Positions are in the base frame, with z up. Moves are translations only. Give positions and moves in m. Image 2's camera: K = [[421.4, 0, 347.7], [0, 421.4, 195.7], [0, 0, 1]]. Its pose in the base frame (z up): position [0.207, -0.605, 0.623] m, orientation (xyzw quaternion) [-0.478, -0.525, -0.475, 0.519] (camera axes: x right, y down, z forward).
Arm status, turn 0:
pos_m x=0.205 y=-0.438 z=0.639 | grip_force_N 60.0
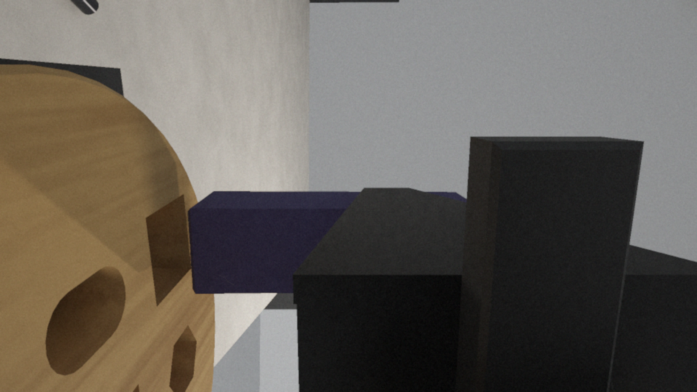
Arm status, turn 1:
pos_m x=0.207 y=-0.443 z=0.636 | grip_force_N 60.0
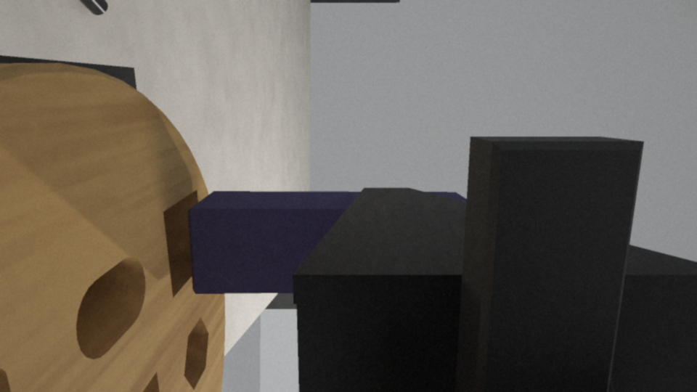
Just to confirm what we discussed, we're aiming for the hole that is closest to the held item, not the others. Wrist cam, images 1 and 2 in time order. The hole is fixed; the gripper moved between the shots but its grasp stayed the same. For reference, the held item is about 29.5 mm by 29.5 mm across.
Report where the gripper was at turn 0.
x=0.205 y=-0.438 z=0.639
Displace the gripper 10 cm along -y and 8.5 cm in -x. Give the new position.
x=0.122 y=-0.543 z=0.636
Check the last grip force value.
60.0 N
